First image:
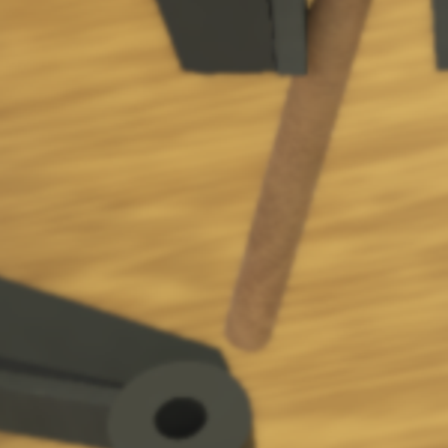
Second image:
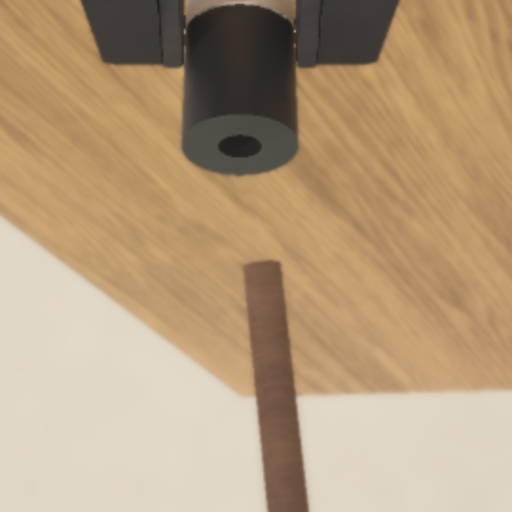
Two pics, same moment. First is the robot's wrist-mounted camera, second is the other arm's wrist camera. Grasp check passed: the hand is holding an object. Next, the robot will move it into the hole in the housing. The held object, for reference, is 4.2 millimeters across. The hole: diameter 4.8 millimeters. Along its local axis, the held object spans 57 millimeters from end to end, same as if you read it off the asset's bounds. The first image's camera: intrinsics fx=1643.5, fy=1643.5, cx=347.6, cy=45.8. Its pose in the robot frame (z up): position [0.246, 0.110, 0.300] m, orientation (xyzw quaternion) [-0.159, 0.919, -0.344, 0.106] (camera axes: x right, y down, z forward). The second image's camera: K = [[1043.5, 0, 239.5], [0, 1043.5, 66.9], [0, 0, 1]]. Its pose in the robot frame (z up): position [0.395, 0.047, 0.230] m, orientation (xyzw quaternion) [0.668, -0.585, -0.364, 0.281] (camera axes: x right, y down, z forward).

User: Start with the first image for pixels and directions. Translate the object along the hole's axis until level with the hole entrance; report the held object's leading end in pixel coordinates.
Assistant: (256, 414)
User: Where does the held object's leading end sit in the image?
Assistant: (247, 332)
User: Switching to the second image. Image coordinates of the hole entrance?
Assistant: (239, 146)
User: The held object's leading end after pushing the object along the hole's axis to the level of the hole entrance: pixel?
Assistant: (260, 175)
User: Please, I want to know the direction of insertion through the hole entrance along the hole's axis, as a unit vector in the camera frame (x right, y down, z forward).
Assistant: [0.00, -0.81, 0.58]
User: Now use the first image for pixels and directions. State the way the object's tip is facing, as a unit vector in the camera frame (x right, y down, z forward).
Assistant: [-0.22, 0.76, 0.61]
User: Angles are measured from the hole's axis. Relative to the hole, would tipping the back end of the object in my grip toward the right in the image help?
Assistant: No
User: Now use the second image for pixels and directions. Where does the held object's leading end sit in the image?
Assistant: (261, 264)
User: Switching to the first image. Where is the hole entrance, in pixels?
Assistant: (180, 417)
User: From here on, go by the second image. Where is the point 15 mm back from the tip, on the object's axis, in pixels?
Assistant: (277, 409)
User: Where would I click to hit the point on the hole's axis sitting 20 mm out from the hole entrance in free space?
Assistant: (239, 321)
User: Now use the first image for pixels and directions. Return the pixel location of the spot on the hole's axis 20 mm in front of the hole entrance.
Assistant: (156, 263)
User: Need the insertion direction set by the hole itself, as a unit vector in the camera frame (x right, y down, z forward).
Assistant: [0.03, 0.77, 0.63]
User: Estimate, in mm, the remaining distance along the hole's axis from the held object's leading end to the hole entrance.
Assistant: 11.0 mm
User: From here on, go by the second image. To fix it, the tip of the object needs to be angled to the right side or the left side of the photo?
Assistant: It needs to be angled to the right side.
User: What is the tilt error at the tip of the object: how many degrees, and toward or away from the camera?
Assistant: 14° toward the camera
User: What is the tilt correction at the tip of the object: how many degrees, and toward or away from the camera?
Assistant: 14° away from the camera
